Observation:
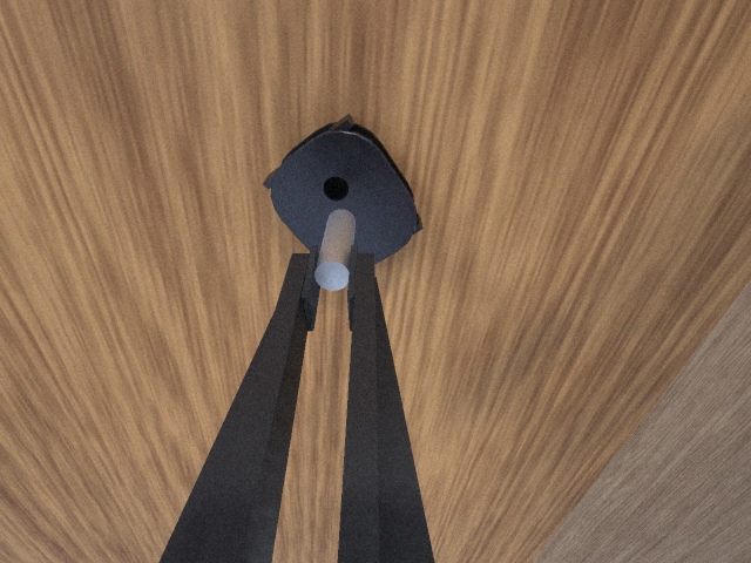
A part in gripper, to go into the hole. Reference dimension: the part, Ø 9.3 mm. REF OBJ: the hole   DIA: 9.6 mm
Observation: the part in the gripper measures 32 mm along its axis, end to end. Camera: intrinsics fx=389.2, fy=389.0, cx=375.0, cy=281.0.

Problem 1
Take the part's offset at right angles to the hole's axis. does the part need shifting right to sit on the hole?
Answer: no

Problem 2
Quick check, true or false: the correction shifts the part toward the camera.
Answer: True

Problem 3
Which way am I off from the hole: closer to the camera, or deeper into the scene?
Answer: Deeper into the scene.
